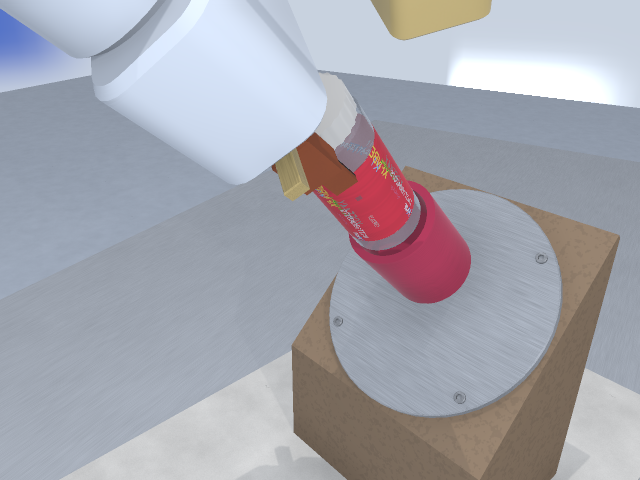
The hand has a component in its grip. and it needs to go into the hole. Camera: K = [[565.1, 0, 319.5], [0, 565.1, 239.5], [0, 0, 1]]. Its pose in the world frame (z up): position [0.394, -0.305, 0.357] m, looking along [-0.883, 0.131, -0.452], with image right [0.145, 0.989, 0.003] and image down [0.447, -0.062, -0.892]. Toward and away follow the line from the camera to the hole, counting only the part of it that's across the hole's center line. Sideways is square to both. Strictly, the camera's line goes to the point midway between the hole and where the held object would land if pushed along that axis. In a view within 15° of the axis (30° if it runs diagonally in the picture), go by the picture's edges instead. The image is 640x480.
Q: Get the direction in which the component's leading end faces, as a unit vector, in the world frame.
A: [-0.40, 0.52, -0.76]

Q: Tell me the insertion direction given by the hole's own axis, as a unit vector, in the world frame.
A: [-0.38, 0.58, -0.72]

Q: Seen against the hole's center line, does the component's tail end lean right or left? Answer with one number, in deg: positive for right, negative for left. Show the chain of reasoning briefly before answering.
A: Leading end at [386, 218]
50 mm back along its center line: [349, 169]
If it were straight, that would be at [344, 172]
The difference has a component of 6.4 px right
At about 1.99 px/mm, that's 6.4 / 1.99 = 3.2 mm
Its tail end leans asin(3.2 / 50) = 4° that way, so its leading end points left
So: 4
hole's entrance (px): [390, 220]
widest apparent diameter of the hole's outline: 78 px
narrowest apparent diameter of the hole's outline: 60 px
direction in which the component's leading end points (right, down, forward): [0.45, 0.47, 0.76]
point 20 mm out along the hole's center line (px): [374, 203]
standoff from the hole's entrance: 3.5 mm
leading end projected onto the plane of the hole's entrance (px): [388, 221]
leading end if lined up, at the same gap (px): [387, 217]
